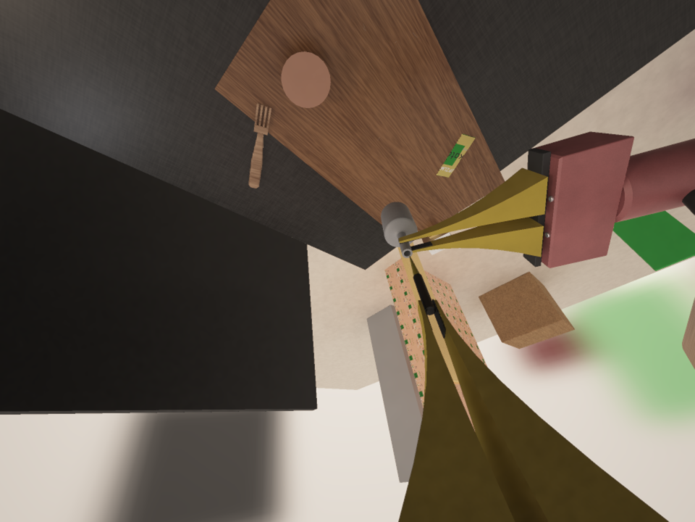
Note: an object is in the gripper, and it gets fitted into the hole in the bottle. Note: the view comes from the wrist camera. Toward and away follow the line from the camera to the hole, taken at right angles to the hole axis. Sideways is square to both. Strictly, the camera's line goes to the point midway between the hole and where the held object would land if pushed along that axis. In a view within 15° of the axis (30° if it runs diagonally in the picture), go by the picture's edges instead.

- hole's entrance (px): [407, 253]
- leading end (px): [409, 256]
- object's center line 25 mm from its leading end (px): [414, 269]
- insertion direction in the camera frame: [0.04, -0.52, 0.85]
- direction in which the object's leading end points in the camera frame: [0.04, -0.47, 0.88]
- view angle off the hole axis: 31°
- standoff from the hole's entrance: 0 mm
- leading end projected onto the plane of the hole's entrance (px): [409, 256]
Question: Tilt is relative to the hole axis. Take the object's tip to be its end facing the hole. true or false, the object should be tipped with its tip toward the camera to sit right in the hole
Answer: true
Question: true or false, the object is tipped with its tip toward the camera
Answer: false
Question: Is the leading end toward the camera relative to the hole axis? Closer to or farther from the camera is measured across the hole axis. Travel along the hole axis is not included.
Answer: no
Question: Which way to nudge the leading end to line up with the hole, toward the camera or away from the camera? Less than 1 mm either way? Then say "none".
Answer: toward
